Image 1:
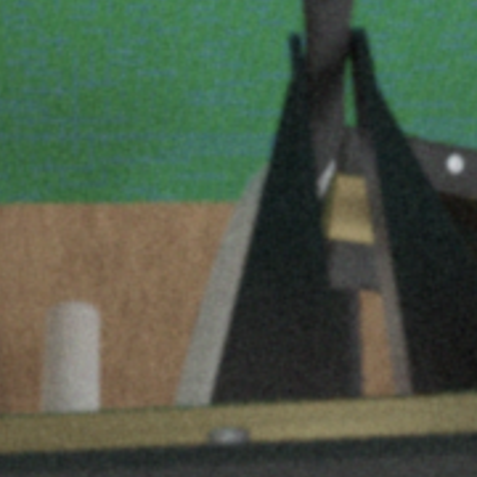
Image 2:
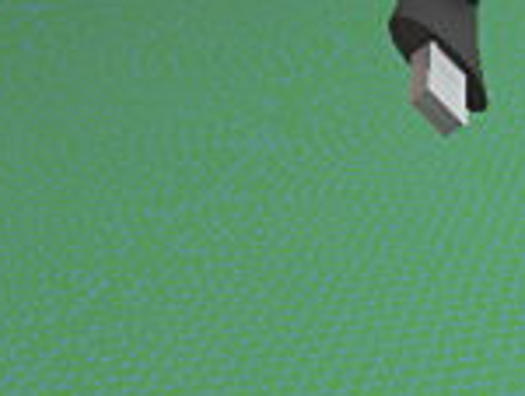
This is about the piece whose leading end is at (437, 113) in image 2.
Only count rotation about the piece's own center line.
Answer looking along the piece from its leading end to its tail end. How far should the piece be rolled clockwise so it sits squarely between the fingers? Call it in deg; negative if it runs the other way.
25

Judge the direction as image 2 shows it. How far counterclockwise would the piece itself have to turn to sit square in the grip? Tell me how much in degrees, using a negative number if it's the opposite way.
-25

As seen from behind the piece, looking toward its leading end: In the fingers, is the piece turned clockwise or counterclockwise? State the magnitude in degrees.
25° clockwise
